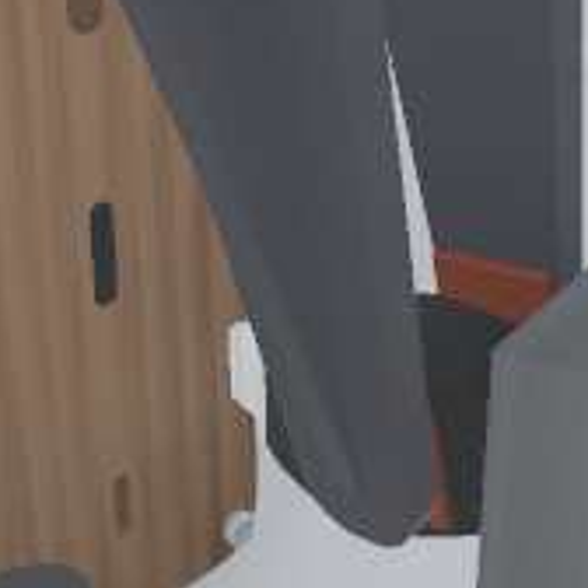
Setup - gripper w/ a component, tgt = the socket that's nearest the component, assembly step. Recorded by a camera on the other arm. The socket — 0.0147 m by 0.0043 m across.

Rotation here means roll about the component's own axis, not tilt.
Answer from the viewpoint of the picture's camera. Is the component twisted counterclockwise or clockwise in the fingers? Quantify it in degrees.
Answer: Clockwise, 16°

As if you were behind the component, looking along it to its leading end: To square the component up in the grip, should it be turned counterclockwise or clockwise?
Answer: Counterclockwise

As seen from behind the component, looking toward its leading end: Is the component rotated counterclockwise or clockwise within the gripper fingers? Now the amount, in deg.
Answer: Clockwise, 16°

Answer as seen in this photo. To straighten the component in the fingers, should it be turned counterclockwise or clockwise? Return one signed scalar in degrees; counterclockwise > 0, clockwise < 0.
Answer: 16
